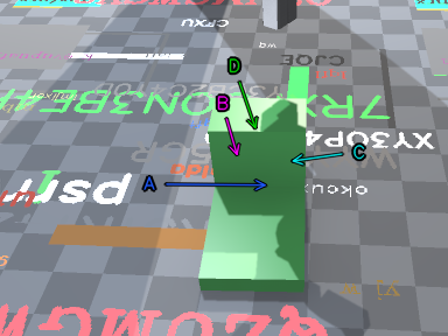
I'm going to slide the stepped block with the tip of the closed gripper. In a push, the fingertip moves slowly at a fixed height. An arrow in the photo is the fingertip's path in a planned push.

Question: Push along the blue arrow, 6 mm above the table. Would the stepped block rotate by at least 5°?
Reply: Yes
